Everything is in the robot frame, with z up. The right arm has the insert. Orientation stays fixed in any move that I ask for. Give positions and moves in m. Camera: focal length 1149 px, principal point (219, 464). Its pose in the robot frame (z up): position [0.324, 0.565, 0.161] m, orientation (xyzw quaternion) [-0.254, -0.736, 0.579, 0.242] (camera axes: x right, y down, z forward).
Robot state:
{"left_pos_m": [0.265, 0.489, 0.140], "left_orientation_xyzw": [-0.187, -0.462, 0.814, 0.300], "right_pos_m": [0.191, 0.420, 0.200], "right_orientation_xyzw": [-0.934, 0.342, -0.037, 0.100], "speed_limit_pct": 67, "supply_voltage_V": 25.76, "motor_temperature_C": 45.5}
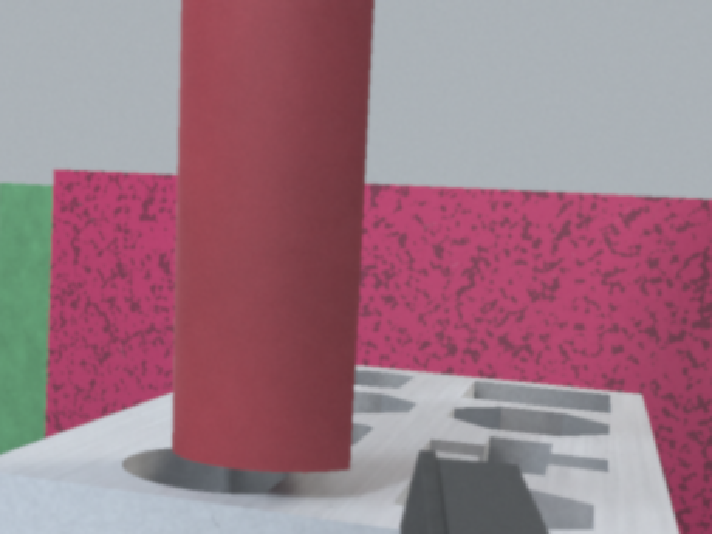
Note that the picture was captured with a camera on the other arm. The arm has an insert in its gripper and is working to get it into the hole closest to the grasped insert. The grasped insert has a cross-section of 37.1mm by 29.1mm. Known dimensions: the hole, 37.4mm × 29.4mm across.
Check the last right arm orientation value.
[-0.934, 0.342, -0.037, 0.100]
